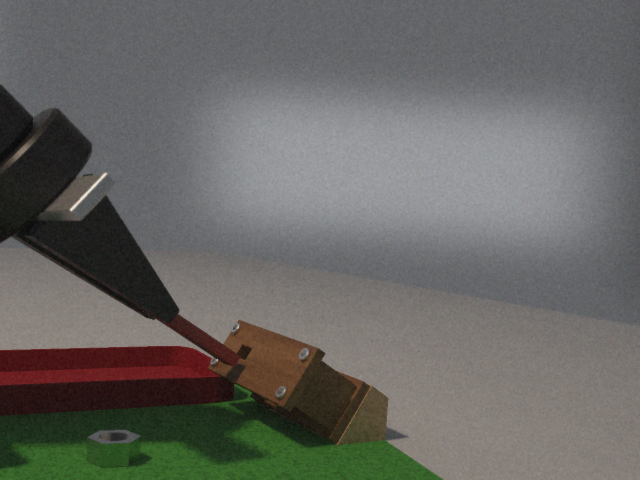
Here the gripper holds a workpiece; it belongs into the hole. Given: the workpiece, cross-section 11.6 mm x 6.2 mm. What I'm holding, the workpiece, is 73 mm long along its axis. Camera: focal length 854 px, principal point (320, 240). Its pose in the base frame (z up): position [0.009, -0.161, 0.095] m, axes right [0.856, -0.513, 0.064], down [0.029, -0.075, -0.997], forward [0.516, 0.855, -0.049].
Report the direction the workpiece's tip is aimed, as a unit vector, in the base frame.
[0.85, 0.00, -0.53]
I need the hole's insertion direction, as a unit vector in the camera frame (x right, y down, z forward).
[0.68, 0.57, 0.46]
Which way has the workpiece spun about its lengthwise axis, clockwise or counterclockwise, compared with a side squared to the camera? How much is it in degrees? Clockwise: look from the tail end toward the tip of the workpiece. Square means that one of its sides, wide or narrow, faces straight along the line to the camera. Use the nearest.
Counterclockwise, 9 degrees
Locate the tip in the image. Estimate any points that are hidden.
(232, 360)
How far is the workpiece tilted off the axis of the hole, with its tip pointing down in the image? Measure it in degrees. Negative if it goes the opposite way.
-1
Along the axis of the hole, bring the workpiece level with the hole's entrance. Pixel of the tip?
(240, 365)
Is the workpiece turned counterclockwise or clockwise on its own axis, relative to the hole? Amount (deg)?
Counterclockwise, 5 degrees
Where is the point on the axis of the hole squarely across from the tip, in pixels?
(235, 346)
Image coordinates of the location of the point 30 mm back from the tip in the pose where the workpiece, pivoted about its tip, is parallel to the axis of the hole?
(188, 329)
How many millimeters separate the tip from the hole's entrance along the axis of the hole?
6 mm
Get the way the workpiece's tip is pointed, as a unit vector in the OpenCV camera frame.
[0.69, 0.56, 0.46]
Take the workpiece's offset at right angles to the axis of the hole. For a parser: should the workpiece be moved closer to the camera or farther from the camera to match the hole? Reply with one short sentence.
It should be moved farther from the camera.
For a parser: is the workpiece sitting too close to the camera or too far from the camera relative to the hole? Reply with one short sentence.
It is too close to the camera.
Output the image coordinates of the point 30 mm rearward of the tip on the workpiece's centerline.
(187, 330)
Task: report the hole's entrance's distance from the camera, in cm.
45.1 cm
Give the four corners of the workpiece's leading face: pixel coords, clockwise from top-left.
(230, 353), (240, 356), (234, 366), (224, 363)
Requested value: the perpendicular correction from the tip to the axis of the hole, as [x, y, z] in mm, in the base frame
[3.8, 5.6, 5.9]
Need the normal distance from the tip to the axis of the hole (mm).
9 mm
